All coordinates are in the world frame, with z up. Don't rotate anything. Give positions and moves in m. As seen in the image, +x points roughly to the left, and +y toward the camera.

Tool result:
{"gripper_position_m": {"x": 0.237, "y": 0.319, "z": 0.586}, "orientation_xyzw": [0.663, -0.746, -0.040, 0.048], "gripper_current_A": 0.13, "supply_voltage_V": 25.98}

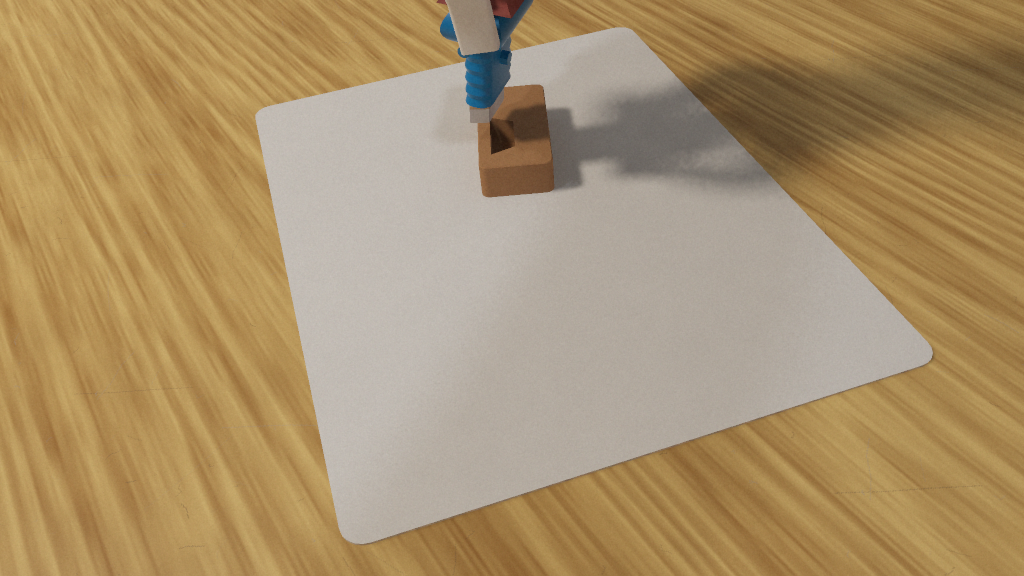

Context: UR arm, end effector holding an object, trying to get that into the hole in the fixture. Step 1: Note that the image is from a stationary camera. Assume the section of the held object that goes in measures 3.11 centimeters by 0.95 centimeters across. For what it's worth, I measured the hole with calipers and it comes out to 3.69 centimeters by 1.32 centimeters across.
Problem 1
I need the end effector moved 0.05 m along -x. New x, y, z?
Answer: {"x": 0.187, "y": 0.319, "z": 0.586}
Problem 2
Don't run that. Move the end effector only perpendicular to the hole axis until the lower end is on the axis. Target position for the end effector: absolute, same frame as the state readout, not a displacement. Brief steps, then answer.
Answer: Now at {"x": 0.237, "y": 0.319, "z": 0.586}
Move by {"x": -0.006, "y": 0.007, "z": 0.000}
x: 0.237 - 0.006 = 0.231
y: 0.319 + 0.007 = 0.326
z: 0.586 + 0.000 = 0.586
So: {"x": 0.231, "y": 0.326, "z": 0.586}
